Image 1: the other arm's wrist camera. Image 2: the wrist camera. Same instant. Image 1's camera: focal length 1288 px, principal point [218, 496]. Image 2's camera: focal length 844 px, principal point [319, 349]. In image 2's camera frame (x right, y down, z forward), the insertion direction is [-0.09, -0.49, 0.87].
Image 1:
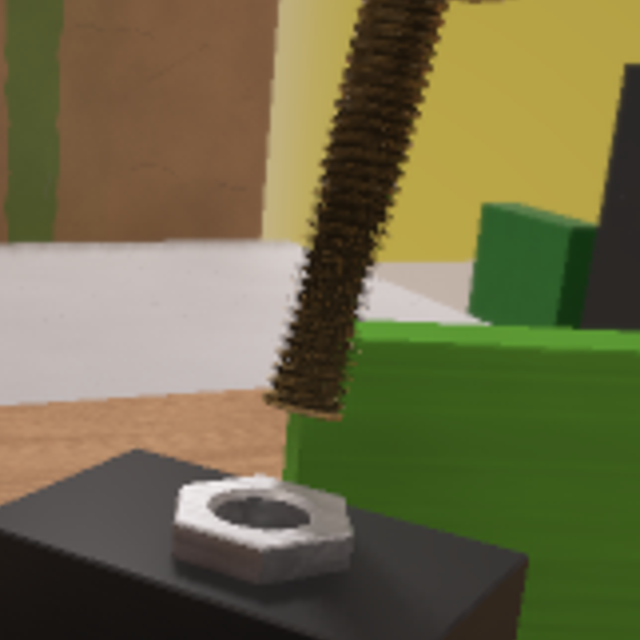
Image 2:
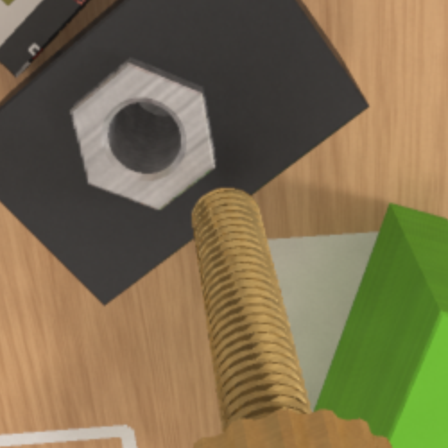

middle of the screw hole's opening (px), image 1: [263, 508]
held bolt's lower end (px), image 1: [301, 411]
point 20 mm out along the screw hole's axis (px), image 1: [275, 356]
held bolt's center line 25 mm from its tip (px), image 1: [346, 231]
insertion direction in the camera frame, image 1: [-0.06, 0.93, 0.36]
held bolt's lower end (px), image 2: [225, 216]
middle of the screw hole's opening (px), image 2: [144, 140]
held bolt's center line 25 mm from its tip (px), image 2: [244, 309]
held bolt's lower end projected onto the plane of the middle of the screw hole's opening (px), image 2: [226, 200]
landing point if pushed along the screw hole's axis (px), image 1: [296, 466]

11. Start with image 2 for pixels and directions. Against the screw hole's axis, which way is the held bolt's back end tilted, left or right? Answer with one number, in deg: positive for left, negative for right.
-9

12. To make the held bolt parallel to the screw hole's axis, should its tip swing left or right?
right

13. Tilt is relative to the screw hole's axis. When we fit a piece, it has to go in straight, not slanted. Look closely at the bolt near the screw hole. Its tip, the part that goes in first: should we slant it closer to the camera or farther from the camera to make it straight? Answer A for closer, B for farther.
B

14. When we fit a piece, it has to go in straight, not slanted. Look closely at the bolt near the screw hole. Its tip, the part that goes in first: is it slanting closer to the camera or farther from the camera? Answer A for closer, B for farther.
A

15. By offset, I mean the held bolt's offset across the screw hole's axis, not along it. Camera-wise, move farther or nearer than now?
Nearer

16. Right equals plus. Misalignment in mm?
15.5 mm

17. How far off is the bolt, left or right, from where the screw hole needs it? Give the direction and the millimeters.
15.5 mm right

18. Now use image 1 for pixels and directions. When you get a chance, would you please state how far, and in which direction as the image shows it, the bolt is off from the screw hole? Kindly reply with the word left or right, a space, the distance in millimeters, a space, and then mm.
right 3.9 mm
